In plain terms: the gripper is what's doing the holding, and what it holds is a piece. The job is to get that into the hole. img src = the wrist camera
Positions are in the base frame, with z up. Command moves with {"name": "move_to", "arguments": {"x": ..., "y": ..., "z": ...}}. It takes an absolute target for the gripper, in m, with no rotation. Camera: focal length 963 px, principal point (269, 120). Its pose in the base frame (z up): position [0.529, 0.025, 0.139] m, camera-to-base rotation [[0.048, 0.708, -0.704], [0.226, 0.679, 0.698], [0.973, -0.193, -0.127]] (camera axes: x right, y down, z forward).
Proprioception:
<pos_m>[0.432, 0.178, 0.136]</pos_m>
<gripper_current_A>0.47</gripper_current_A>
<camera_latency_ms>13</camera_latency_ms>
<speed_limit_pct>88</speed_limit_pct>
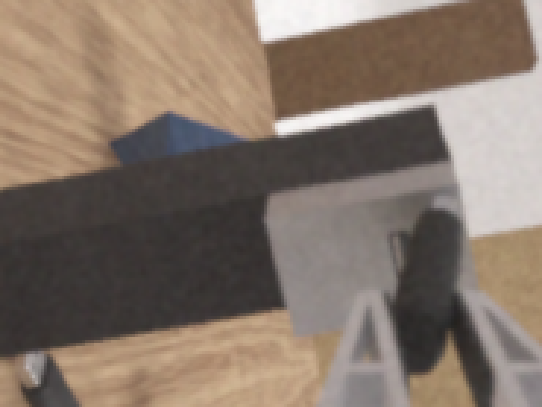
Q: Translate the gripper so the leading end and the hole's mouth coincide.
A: {"name": "move_to", "arguments": {"x": 0.435, "y": 0.185, "z": 0.126}}
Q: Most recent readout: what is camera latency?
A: 13 ms
